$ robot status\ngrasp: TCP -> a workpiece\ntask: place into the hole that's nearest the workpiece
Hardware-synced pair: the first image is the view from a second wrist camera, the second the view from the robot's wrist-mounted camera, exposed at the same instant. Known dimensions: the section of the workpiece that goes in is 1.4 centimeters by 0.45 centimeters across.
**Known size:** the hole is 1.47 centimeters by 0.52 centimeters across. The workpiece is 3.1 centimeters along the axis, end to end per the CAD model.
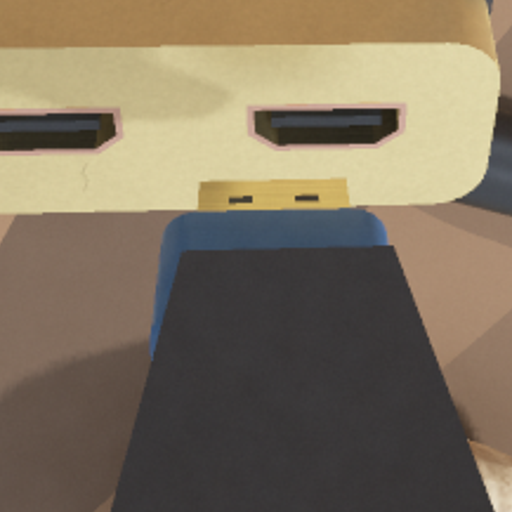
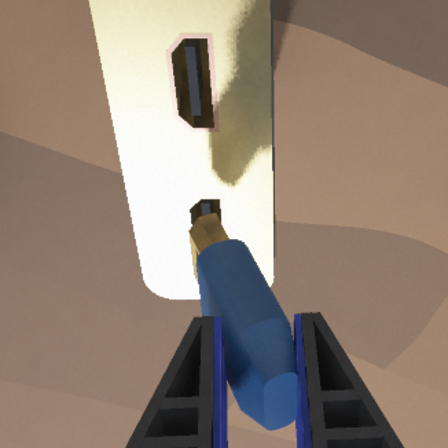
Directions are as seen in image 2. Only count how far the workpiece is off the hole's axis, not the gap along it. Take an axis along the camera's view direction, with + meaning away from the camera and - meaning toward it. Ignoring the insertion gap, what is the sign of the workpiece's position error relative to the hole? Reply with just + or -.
-
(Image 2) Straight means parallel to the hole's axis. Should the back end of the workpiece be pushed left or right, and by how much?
Left, 20.9°
